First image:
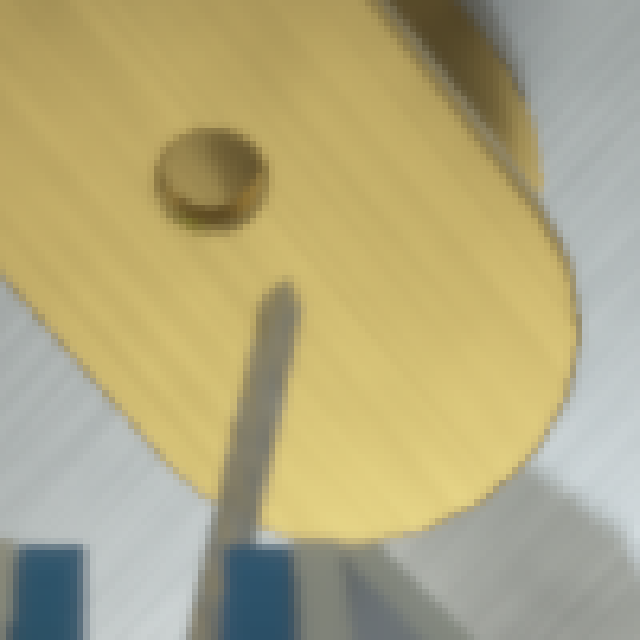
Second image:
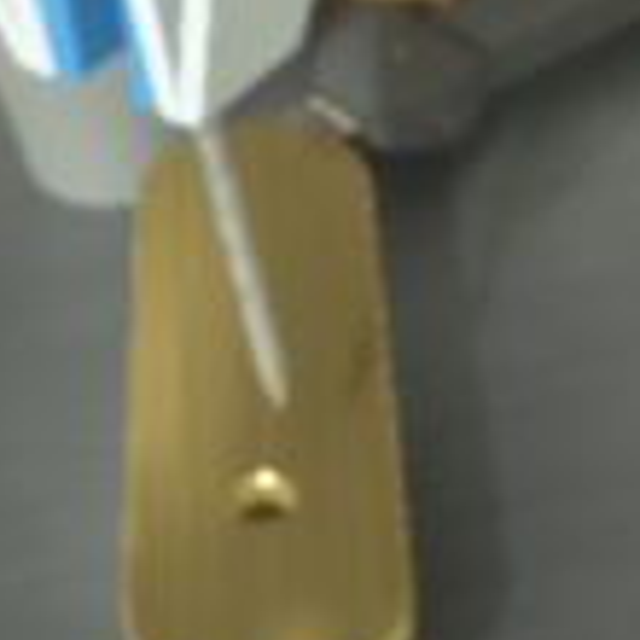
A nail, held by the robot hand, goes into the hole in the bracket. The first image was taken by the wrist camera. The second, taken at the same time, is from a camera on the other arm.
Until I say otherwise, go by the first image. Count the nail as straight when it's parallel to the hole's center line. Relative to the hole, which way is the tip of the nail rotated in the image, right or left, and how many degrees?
Right, 7.2 degrees
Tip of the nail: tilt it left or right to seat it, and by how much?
Left by 7.2°
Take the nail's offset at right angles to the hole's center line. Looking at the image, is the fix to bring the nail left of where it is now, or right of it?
The fix is to bring it left.
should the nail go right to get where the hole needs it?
no
